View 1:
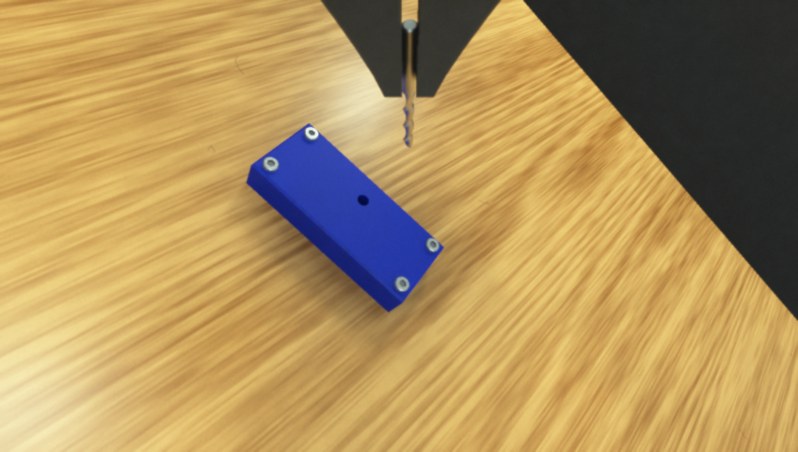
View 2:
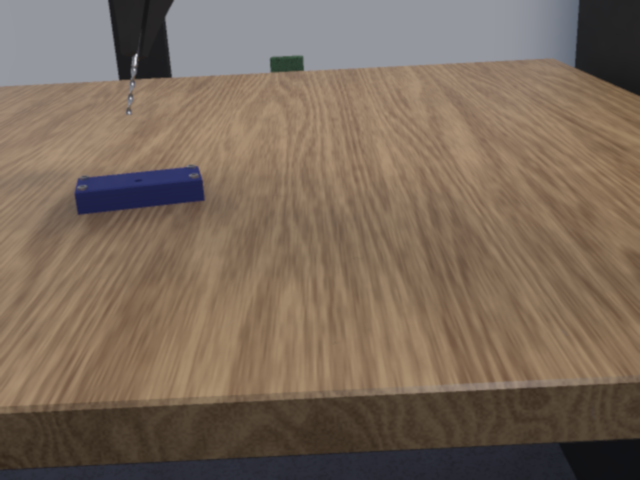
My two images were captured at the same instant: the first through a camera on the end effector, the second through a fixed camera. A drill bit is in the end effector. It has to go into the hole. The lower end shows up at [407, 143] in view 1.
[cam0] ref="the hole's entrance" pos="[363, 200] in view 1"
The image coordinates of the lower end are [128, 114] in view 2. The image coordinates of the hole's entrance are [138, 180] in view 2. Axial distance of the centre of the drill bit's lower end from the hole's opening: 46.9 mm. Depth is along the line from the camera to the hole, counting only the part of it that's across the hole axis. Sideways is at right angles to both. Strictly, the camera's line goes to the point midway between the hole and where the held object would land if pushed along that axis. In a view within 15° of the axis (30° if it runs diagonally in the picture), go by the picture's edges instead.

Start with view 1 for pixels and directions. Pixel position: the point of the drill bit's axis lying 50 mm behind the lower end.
[409, 54]
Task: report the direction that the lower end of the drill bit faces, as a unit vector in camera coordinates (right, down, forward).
[0.01, 0.31, 0.95]
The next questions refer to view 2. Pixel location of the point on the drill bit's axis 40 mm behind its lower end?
[135, 58]
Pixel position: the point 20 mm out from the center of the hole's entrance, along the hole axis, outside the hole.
[134, 153]
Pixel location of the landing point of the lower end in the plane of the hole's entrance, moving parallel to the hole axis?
[137, 180]
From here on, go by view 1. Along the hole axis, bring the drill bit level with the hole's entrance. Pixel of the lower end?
[363, 201]
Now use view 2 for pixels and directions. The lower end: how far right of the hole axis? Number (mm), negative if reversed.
-0.7
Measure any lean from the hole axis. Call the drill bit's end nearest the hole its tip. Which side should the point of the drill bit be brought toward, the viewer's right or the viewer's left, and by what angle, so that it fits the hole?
The viewer's right, 14°
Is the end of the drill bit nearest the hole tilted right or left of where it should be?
left
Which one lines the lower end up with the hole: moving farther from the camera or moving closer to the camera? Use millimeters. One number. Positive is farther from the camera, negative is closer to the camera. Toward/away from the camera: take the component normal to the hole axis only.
-0.4
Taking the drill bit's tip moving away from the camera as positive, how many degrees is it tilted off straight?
-23°
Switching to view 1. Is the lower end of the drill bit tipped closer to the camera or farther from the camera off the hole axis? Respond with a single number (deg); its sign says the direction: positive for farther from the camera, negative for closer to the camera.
21
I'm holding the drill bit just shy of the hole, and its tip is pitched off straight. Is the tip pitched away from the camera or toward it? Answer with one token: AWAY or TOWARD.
AWAY
